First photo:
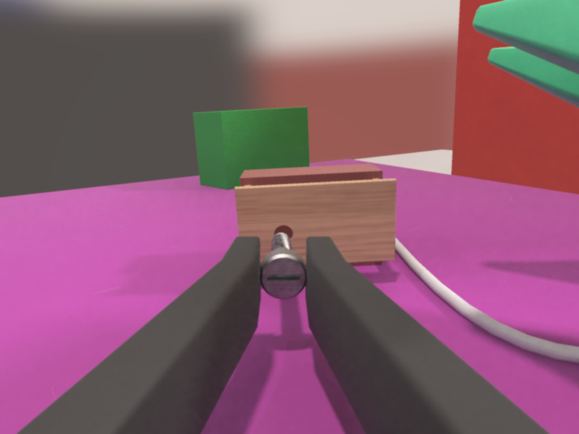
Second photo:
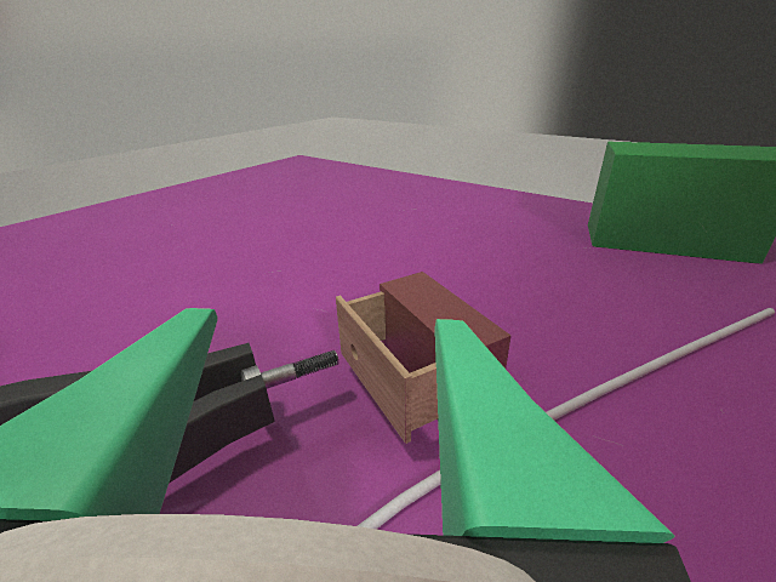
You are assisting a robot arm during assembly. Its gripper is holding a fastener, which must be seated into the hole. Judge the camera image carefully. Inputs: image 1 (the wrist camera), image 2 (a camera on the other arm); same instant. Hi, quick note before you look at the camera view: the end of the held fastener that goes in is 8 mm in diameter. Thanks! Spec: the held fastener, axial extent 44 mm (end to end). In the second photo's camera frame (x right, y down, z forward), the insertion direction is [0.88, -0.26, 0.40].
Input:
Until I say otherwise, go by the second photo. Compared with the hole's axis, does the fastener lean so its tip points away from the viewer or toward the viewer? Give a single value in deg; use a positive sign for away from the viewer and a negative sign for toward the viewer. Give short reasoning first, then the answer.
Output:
If it were straight, the fastener would be seen about 76° from end-on
It's seen about 73° from end-on
Its tail end leans 76 - 73 = 3° toward the viewer, so its tip points away from the viewer
So: 3
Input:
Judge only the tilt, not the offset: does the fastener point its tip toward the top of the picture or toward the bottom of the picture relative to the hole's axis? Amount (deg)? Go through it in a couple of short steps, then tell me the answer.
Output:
Tip at [335, 357]
30 mm back along its center line: [275, 377]
If it were straight, that would be at [275, 378]
The difference has a component of 1.5 px toward the top of the picture
At about 2.2 px/mm, that's 1.5 / 2.2 = 0.7 mm
Its tail end leans asin(0.7 / 30) = 1° that way, so its tip points toward the bottom of the picture
So: Down, 1 degree
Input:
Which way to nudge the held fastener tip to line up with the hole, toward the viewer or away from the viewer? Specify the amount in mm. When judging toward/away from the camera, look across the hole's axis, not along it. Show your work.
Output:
The second photo: tip at [335, 357], hole at [354, 352]
The first photo: tip at [281, 241], hole at [283, 234]
Let g be the gap along the axis, d the offset away from the second photo's camera, and s the offset downward in the second photo
s ≈ -0.6 mm
In the second photo it looks 9.2 mm out along the axis: 0.96 g + 0.29 d = 9.2
In the first photo it looks -1.1 mm across the axis (right is positive): -0.74 d + 0.67 s = -1.1
Solving: g = 9.3 mm, d = 0.9 mm
So: Toward, 0.9 mm
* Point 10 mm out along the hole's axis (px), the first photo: [283, 241]
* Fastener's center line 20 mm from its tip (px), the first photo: [282, 255]
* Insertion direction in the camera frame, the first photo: [-0.01, -0.25, 0.97]
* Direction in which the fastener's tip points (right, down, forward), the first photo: [-0.02, -0.21, 0.98]
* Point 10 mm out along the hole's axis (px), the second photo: [335, 358]
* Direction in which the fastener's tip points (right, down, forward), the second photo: [0.87, -0.23, 0.44]
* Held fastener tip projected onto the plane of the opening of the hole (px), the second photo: [353, 351]
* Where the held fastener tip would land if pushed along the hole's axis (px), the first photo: [281, 235]
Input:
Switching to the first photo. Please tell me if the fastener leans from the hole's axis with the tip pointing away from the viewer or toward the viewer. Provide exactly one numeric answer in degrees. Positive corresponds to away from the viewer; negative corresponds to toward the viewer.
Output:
3
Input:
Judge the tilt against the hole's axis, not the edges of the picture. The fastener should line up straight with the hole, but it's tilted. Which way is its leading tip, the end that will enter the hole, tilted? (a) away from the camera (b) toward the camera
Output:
a
